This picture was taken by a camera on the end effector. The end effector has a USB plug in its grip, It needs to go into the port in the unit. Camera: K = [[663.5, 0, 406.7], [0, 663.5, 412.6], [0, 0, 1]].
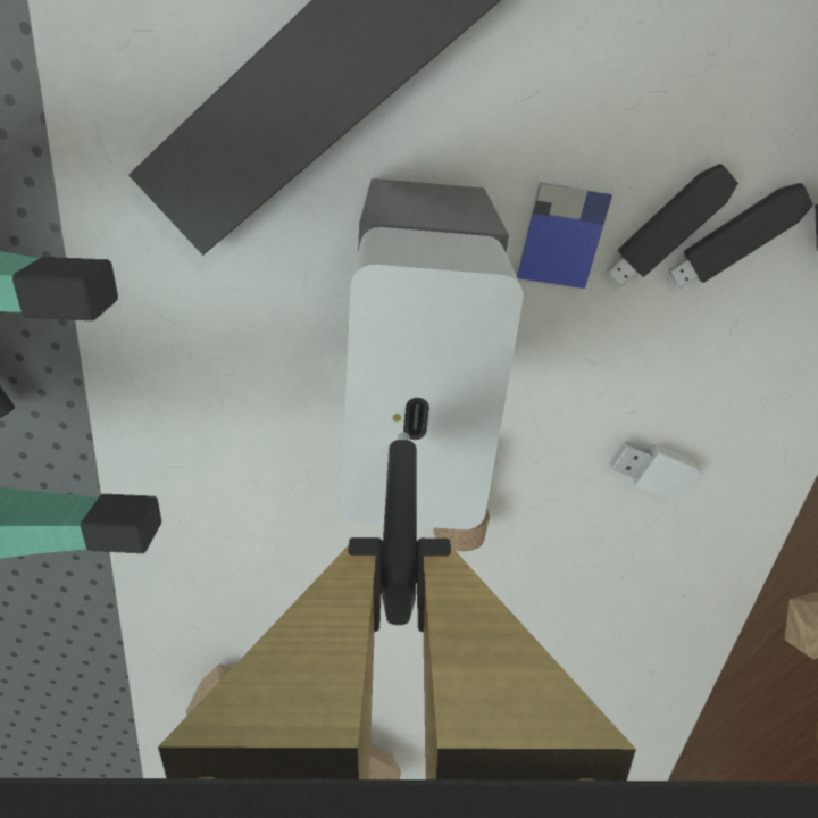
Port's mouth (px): (416, 418)
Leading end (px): (403, 447)
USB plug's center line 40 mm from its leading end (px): (399, 575)
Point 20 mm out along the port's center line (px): (417, 468)
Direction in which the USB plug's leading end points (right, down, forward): [0.01, -0.49, 0.87]
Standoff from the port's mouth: 8.2 mm
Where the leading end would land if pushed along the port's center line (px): (403, 428)

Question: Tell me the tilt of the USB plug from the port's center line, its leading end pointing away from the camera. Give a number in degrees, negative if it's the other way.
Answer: 0

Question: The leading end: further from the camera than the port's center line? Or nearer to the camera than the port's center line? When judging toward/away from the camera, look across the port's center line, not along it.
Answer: Further

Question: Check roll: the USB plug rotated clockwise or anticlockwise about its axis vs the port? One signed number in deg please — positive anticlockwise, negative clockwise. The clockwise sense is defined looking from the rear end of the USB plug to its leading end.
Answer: 4
